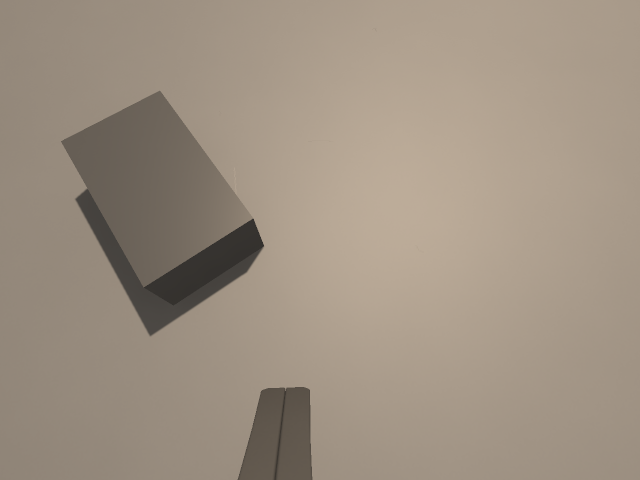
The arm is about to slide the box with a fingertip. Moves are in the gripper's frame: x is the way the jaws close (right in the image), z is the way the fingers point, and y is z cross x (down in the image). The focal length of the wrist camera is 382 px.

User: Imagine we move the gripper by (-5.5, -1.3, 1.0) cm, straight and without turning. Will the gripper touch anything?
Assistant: No.
